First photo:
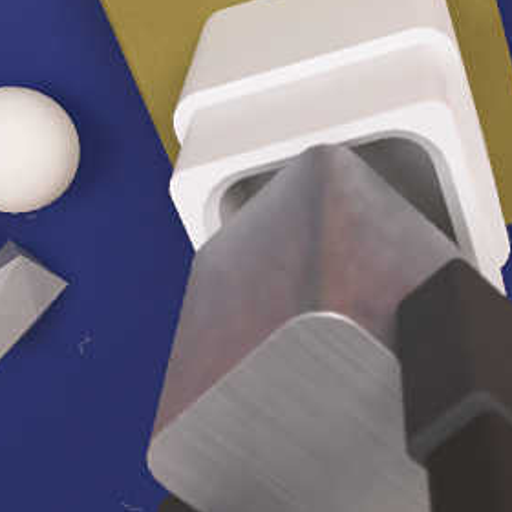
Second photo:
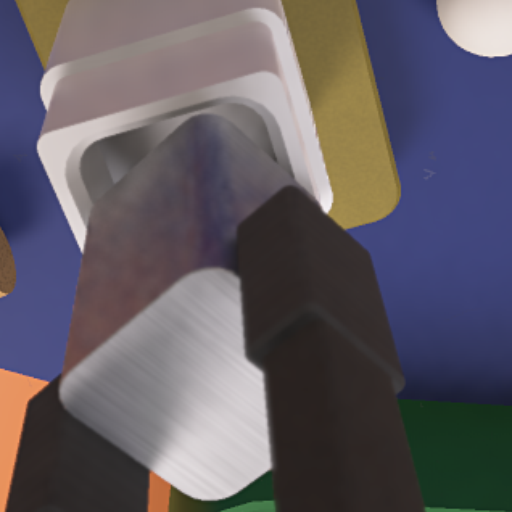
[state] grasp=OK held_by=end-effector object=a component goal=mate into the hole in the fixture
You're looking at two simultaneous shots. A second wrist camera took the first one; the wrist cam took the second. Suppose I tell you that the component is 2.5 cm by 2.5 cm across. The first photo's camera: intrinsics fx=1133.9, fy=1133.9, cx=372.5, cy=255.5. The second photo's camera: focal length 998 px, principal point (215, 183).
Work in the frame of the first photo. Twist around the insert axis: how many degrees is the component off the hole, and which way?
28°, counterclockwise

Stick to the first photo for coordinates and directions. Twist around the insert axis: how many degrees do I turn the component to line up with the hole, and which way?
28°, clockwise

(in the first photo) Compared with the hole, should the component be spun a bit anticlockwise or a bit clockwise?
clockwise

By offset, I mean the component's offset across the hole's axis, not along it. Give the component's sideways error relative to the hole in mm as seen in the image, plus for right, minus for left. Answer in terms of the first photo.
-2 mm
